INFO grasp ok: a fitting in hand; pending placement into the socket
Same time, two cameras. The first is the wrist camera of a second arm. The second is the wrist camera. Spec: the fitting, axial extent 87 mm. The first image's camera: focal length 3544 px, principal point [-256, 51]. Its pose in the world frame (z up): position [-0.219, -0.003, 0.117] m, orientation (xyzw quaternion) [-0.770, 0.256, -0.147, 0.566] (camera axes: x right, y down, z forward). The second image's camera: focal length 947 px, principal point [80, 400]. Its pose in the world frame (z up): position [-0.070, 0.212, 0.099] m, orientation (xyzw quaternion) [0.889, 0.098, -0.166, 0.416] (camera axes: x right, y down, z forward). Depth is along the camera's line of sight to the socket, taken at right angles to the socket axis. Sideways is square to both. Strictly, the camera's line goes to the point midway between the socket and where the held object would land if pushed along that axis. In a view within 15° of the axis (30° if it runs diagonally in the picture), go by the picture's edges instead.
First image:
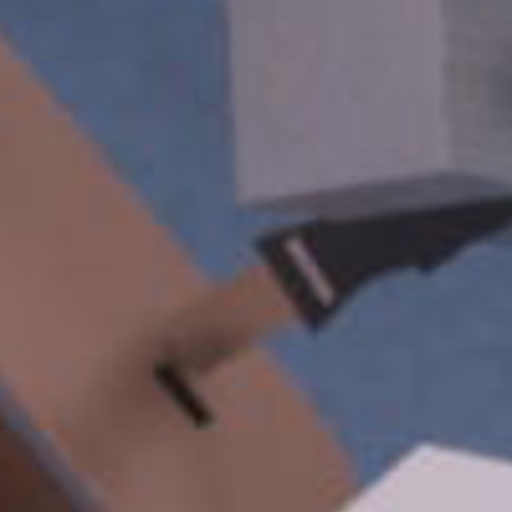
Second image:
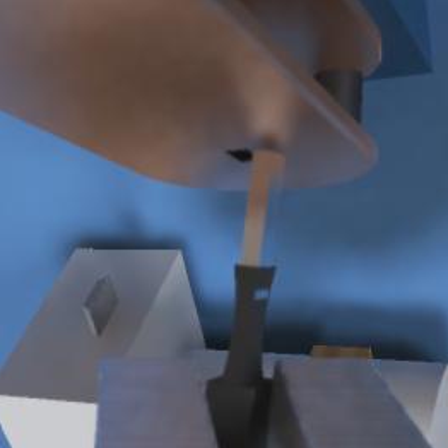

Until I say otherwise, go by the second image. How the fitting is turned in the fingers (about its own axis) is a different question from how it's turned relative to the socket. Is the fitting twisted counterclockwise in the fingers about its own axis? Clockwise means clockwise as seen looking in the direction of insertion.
yes

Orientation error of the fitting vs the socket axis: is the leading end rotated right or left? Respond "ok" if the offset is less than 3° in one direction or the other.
right

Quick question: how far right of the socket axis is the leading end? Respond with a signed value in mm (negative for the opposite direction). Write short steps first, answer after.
Leading end at [269, 153], socket at [243, 155]
Gap along the axis ≈ 0.5 mm
Pushed straight in, it lands at [269, 147]
Its miss has a component of 25.6 px right
Scale that way ≈ 10.89 px/mm
Offset = 25.6 / 10.89 = 2.4 mm
So: 2.4

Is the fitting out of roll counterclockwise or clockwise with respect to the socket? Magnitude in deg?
4° clockwise

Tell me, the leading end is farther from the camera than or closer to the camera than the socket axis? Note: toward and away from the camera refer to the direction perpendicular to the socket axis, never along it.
closer

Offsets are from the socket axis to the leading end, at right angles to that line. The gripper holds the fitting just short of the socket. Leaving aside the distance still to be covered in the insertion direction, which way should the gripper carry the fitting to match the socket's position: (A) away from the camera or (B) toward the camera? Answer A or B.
A

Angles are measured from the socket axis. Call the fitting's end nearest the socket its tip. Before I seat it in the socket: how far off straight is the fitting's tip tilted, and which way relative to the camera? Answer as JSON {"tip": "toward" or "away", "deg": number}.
{"tip": "toward", "deg": 8}
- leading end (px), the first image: [187, 344]
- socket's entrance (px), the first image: [182, 394]
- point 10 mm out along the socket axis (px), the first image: [282, 311]
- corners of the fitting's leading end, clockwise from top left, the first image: [161, 321], [177, 311], [213, 368], [198, 378]
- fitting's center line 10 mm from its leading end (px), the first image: [288, 283]
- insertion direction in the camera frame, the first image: [-0.55, 0.58, 0.60]
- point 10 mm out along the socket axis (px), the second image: [239, 261]
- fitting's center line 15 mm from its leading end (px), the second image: [250, 316]
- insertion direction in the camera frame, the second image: [0.04, -1.00, -0.03]
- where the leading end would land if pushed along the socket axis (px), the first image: [182, 348]

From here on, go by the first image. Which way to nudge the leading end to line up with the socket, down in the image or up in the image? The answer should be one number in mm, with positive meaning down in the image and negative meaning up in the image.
2.2

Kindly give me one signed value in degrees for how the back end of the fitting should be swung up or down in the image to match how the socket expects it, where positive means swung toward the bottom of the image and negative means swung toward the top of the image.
-6°
